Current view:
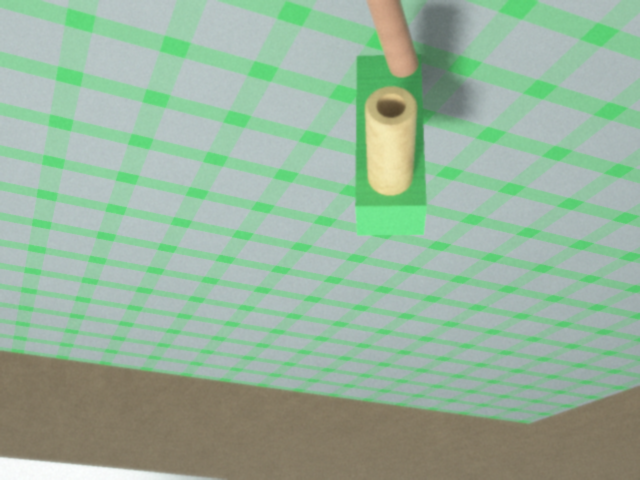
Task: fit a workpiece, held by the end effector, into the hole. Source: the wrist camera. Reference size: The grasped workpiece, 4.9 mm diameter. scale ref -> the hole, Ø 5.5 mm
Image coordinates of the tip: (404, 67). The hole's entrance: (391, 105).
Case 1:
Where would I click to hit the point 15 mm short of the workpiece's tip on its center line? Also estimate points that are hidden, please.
(385, 5)
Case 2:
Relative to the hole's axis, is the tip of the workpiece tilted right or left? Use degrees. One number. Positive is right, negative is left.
13
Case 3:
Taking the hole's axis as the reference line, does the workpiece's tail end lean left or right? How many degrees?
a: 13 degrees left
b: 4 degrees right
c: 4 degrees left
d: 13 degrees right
a
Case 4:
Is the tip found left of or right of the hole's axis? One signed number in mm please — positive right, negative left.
2.2
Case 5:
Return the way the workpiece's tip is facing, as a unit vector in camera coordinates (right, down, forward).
[0.29, 0.44, 0.85]
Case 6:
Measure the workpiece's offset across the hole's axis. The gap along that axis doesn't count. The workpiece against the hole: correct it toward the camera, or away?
away
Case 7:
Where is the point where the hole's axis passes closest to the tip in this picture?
(391, 64)
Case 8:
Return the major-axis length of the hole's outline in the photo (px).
30 px
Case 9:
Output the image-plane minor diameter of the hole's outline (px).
24 px
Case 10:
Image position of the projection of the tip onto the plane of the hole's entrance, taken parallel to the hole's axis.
(403, 108)
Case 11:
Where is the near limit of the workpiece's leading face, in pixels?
(404, 76)
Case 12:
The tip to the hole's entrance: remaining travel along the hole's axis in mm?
11.7 mm
